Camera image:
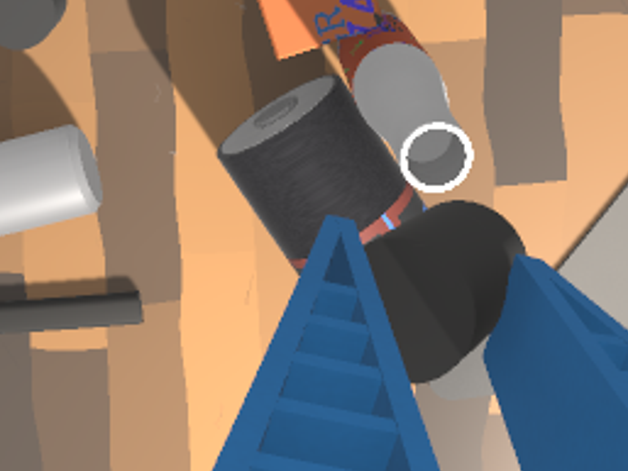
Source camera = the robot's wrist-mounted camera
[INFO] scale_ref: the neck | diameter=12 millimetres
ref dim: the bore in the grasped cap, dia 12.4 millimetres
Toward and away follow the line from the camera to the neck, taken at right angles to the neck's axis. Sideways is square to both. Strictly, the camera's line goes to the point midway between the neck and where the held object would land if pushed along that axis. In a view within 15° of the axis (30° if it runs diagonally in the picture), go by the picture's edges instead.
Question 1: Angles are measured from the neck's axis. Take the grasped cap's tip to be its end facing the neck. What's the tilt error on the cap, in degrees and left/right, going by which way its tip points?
23° right

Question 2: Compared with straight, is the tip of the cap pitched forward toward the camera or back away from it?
The tip is pitched back away from the camera.

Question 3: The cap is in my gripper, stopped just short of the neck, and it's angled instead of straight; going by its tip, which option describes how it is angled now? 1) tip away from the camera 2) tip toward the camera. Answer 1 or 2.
1

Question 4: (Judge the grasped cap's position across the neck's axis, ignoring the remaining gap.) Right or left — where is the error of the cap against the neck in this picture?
Left

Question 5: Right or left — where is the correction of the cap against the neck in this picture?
Right

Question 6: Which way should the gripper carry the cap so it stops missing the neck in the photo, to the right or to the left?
It should carry it to the right.

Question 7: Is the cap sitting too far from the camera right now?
No
